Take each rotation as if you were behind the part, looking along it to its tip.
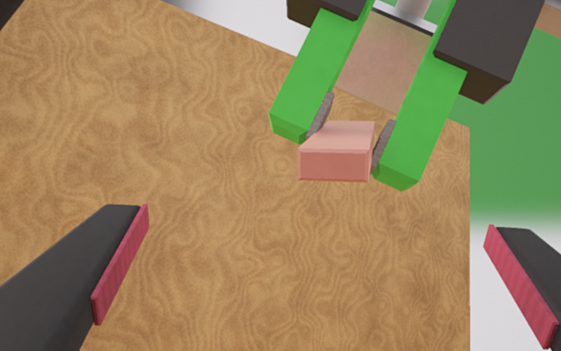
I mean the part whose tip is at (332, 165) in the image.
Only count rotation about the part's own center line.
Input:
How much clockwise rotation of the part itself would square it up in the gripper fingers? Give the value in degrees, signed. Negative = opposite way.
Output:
-24
